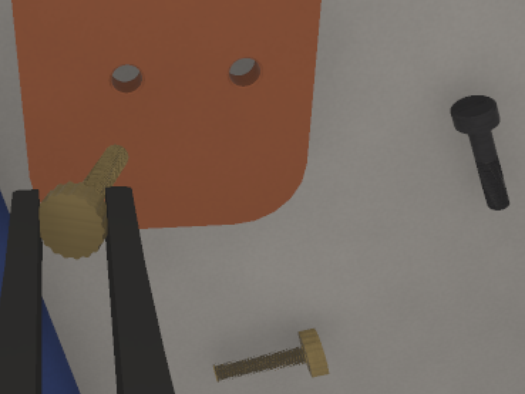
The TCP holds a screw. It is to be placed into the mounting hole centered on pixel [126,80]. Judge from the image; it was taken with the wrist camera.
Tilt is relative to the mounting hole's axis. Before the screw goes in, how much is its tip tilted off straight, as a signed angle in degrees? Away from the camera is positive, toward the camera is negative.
+9°
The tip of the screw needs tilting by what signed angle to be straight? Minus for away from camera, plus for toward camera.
+9°
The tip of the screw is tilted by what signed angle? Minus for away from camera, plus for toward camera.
-9°
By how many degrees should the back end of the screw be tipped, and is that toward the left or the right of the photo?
18°, toward the right.
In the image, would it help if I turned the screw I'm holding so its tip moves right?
No
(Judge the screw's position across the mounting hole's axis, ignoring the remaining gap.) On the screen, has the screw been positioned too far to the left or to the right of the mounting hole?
It has been positioned too far to the left.
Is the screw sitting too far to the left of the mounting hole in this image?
Yes
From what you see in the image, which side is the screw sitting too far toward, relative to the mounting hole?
The left
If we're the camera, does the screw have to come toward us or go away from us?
toward us
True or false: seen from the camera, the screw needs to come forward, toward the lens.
True
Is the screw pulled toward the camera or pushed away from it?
pushed
